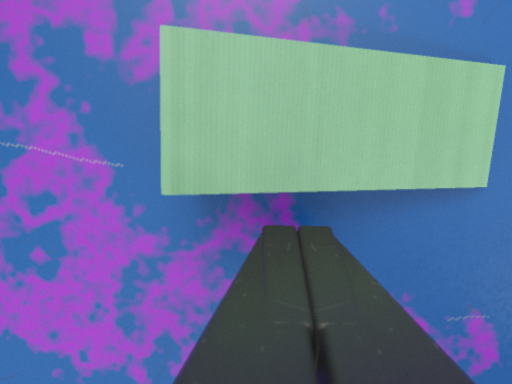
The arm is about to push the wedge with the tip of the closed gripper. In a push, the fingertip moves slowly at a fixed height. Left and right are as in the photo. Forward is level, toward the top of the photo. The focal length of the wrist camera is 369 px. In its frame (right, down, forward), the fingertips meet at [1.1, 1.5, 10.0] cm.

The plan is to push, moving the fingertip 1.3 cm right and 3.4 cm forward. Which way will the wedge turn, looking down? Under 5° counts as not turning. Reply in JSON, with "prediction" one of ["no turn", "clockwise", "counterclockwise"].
{"prediction": "counterclockwise"}
